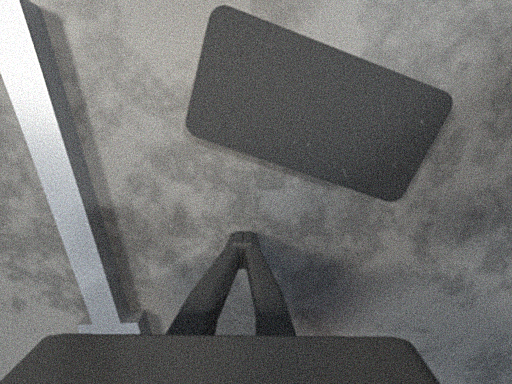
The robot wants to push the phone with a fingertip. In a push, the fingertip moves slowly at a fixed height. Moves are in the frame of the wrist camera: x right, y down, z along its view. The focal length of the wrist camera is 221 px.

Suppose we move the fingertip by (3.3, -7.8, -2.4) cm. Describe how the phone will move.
It slides, and turns clockwise by about 10° (seen from above).
